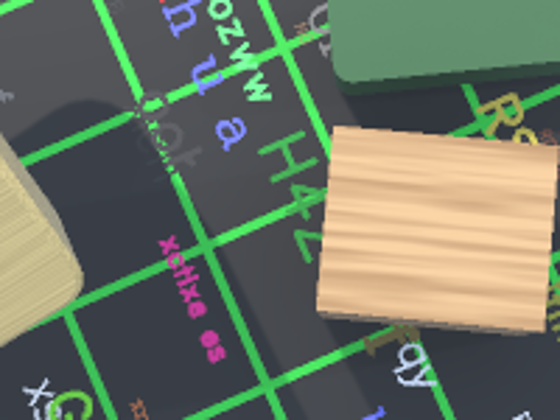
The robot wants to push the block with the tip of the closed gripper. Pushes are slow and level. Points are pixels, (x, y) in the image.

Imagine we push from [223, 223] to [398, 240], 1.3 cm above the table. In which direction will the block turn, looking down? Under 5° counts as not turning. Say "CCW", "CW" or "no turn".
no turn
